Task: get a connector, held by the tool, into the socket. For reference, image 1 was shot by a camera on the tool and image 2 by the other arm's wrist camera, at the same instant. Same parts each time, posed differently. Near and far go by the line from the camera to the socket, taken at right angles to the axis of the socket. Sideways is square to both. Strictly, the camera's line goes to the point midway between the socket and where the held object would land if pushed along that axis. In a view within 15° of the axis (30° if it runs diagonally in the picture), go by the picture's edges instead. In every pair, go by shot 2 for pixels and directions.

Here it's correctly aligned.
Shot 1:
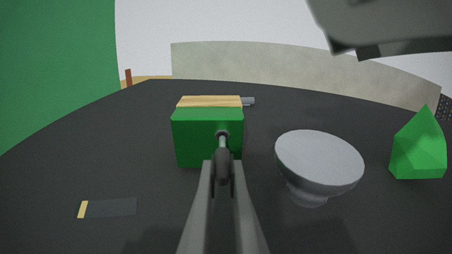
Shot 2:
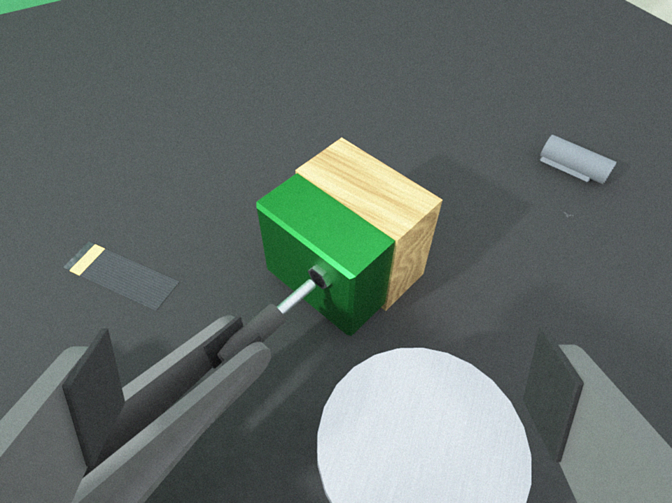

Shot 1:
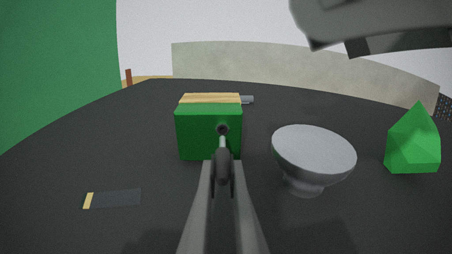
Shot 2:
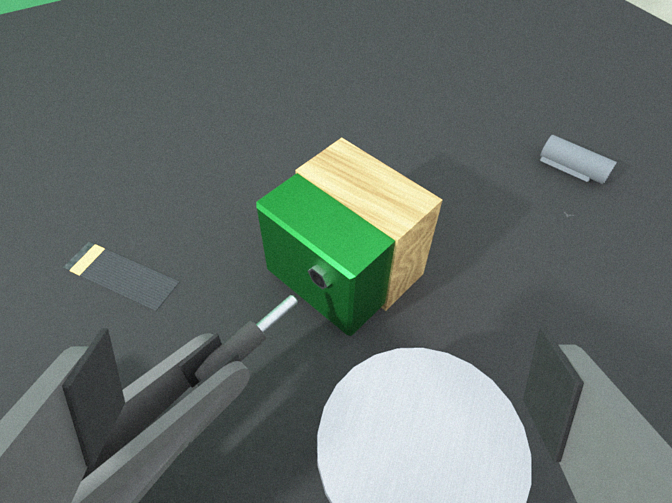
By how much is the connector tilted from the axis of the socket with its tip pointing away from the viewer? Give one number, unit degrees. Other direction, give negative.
0
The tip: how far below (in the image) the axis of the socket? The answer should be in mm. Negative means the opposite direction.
0.0
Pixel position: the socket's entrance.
[317, 278]
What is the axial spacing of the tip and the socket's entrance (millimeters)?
11.8 mm

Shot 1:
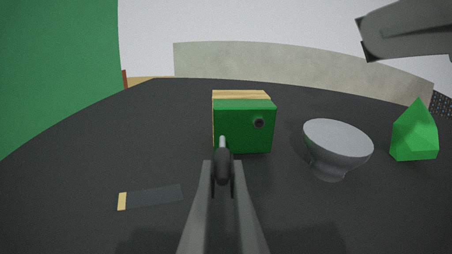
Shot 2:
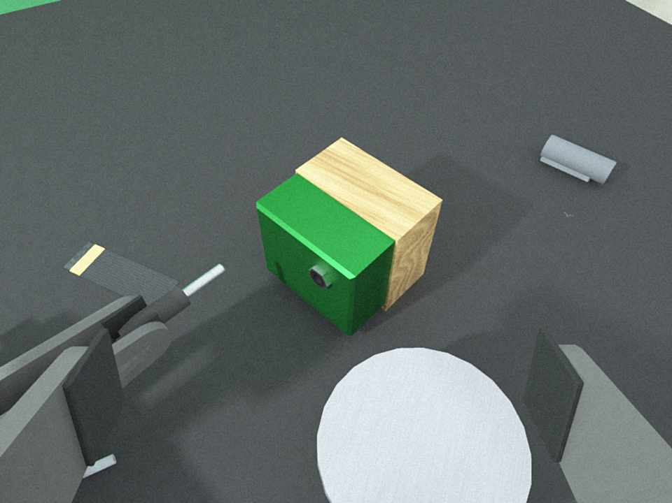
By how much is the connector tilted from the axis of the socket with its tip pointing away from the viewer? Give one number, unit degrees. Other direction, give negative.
-1
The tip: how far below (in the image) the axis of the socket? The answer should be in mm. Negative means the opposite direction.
-25.8
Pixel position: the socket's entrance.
[317, 278]
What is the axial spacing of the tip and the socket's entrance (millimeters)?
20.6 mm

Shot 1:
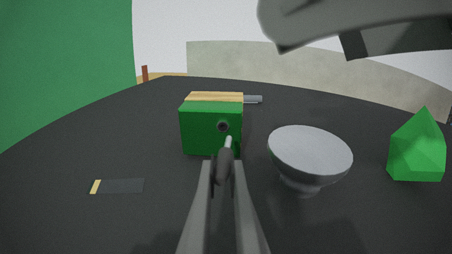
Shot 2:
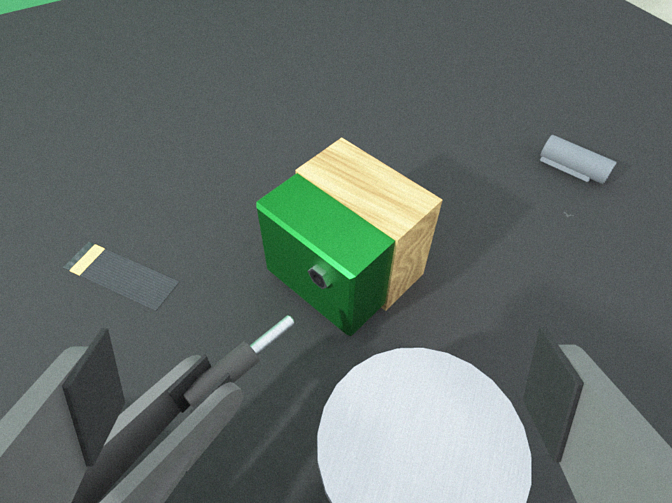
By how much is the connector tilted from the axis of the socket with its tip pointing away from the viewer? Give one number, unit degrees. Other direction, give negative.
-1
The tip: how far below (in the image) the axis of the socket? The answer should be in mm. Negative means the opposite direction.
4.9
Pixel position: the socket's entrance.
[317, 278]
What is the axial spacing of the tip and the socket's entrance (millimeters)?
19.0 mm

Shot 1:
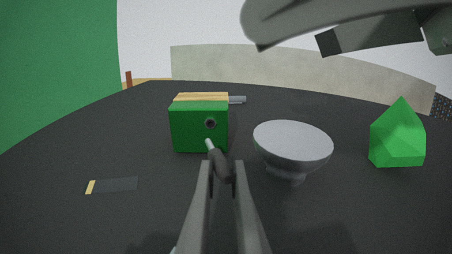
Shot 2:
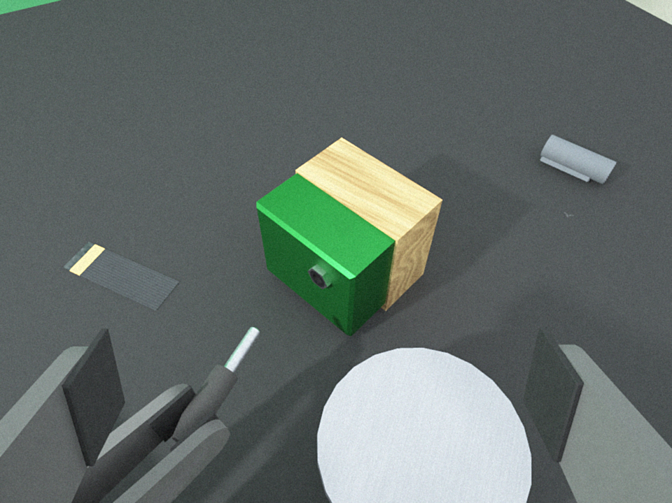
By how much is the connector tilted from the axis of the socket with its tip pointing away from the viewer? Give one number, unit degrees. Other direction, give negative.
10
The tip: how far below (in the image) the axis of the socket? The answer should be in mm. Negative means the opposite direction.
-0.6
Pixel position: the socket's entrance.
[317, 278]
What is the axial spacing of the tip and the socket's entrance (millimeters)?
30.3 mm
